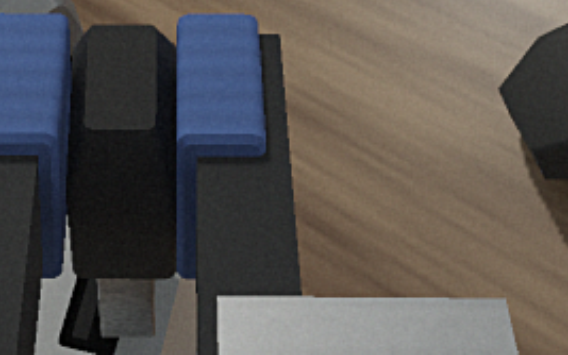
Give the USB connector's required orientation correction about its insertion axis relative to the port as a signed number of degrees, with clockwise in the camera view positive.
13°
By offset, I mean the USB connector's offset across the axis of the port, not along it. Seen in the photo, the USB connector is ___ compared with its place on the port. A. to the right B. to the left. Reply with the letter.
A
